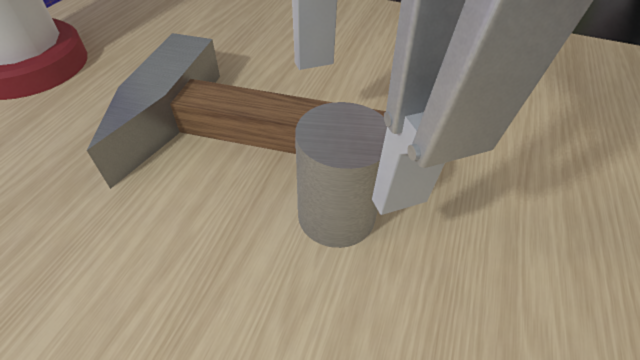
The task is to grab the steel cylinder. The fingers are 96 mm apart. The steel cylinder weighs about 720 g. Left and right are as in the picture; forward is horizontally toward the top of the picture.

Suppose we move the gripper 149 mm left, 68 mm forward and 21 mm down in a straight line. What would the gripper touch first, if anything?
The steel cylinder
